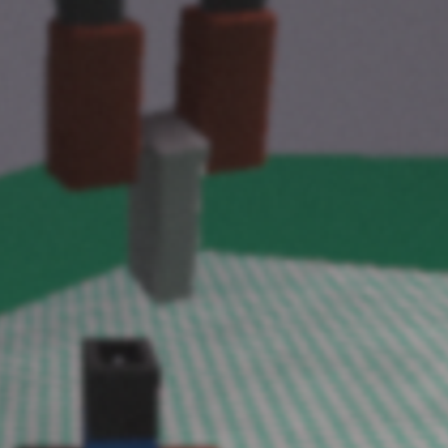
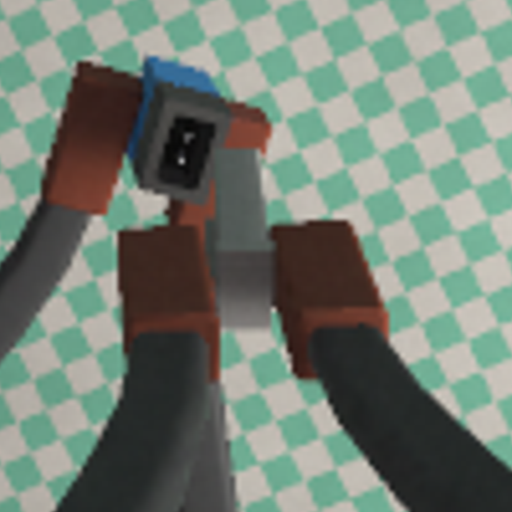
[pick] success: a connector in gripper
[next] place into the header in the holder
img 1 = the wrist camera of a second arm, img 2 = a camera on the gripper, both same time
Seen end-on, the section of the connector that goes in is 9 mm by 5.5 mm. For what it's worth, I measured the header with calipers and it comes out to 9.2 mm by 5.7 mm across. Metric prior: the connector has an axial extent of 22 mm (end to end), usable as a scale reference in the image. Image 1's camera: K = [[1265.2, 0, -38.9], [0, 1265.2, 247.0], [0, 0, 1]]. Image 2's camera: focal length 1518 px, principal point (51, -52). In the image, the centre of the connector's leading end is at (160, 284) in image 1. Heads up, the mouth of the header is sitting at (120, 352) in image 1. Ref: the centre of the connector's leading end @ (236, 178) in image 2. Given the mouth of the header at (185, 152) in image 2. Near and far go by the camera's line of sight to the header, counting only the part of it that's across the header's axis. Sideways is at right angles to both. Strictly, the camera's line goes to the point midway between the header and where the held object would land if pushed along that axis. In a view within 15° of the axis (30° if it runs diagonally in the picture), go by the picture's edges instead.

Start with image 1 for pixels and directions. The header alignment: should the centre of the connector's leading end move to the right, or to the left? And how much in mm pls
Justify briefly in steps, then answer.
Tip at (160, 284), header at (120, 352)
Gap along the axis ≈ 8.7 mm
Pushed straight in, it lands at (158, 349)
Its miss has a component of 38.1 px to the right
Scale that way ≈ 7.87 px/mm
Offset = 38.1 / 7.87 = 4.8 mm
Answer: left, 4.8 mm
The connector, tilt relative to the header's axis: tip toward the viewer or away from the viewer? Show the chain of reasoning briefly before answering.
If it were straight, the connector would be seen about 74° from end-on
It's seen about 57° from end-on
Its tail end leans 74 - 57 = 17° toward the viewer, so its tip points away from the viewer
Answer: away
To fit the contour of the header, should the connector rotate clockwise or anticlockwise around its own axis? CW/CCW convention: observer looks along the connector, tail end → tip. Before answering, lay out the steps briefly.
Across its tip, its midline runs from (140, 289) to (179, 280)
Matched to the header, that would run from (138, 285) to (181, 284)
So it's rolled about 18° anticlockwise
Answer: clockwise
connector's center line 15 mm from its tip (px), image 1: (164, 181)
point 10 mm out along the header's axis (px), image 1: (121, 276)
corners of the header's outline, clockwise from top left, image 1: (94, 340), (138, 340), (147, 364), (101, 364)
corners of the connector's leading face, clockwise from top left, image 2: (214, 146), (260, 146), (259, 209), (213, 208)
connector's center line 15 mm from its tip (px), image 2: (242, 253)
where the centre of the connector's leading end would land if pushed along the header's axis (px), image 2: (225, 156)
